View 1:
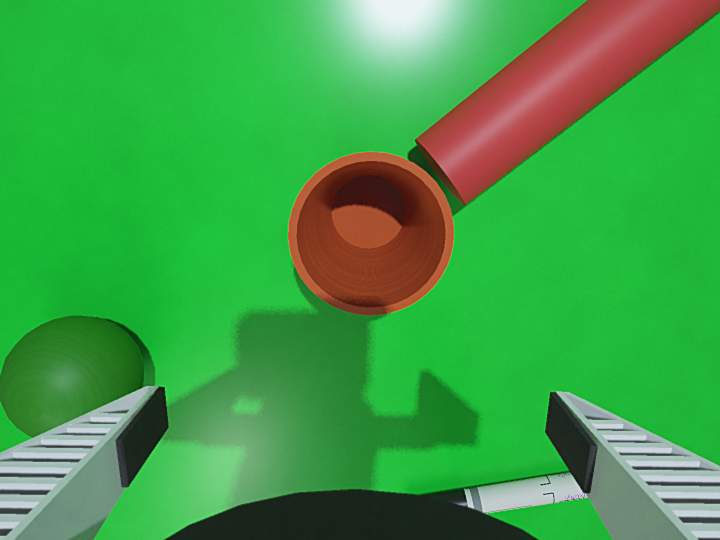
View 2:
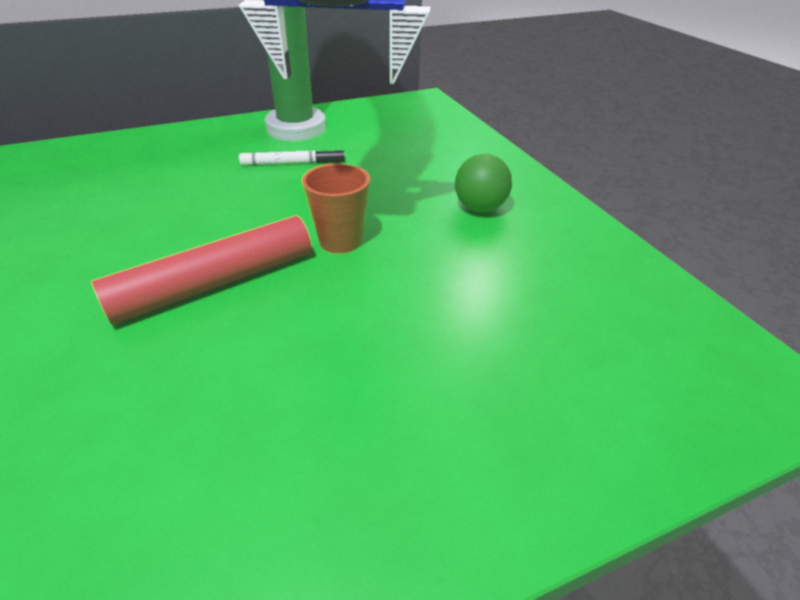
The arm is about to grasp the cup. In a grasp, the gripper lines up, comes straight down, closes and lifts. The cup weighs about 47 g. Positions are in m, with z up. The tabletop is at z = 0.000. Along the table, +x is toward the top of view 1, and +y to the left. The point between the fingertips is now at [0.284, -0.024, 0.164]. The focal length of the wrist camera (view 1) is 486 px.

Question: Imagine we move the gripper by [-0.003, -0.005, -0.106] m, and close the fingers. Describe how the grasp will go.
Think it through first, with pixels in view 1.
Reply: Open fingertips: [268, 291] and [472, 293]
Their height above the table: 0.059 m
Way in: clear.
The fingers overlap it by 0.017 m from their tips.
They meet a corner or a slope.
That's too steep for friction to hold.
Answer: It slips out as the fingers close.

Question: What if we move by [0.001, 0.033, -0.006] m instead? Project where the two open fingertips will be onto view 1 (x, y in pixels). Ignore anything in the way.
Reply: [49, 391] and [411, 395]
